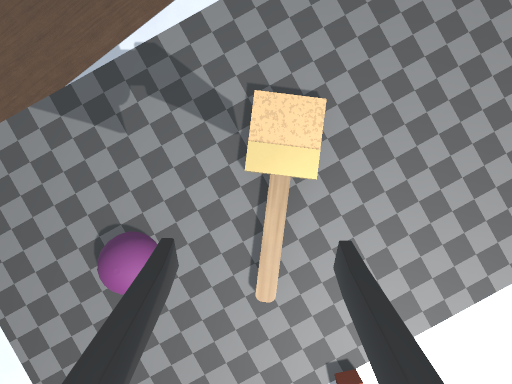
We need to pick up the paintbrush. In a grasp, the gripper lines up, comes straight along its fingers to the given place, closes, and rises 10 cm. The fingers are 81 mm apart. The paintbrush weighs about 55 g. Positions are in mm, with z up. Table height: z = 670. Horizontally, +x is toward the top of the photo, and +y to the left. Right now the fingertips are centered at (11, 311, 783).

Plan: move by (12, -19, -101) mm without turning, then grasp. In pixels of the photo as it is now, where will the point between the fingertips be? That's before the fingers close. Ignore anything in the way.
(277, 212)

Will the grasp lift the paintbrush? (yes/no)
yes

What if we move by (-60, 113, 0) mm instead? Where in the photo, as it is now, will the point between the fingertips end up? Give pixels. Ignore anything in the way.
(36, 370)

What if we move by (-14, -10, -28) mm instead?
(272, 265)
